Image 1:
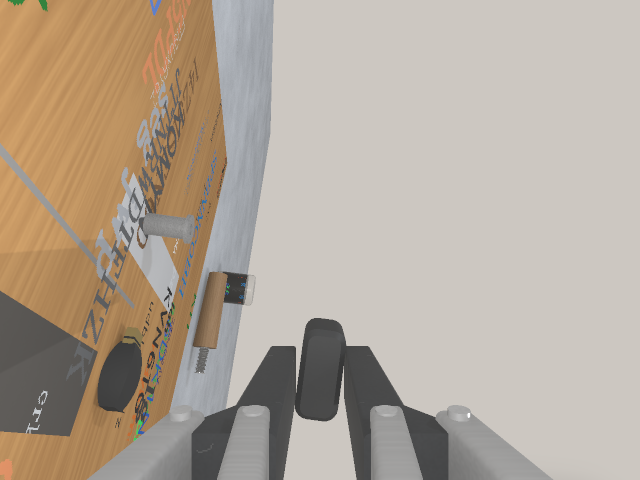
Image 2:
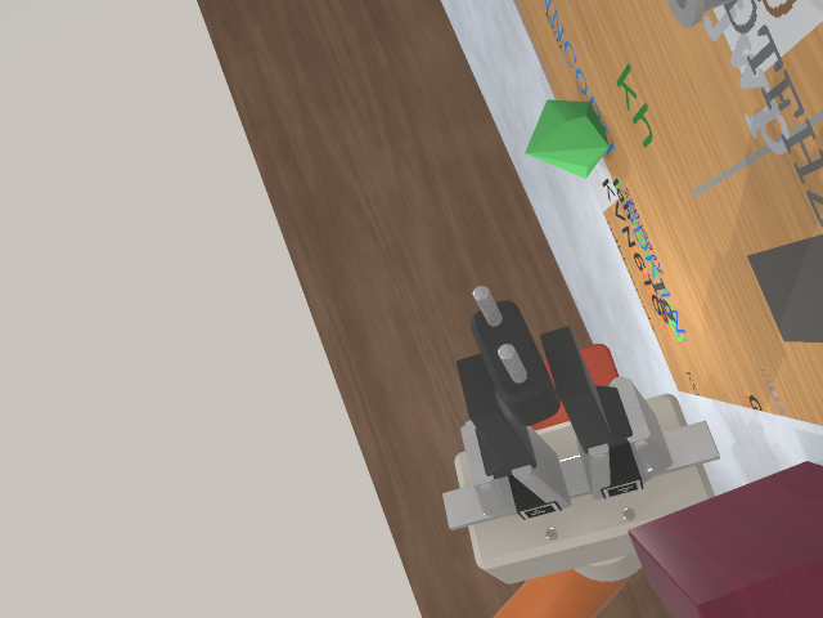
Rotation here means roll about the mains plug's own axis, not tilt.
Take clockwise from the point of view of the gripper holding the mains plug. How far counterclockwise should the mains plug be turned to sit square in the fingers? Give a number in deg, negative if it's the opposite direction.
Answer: +7
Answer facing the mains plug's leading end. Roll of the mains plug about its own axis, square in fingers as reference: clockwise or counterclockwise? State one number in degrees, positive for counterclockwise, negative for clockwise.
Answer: +7
